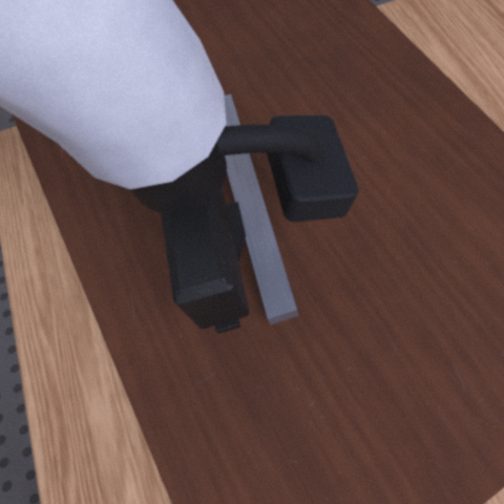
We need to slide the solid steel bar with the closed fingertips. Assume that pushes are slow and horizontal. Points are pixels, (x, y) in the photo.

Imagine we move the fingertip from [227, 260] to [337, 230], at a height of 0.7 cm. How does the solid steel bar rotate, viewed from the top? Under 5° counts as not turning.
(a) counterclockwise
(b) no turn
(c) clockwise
a
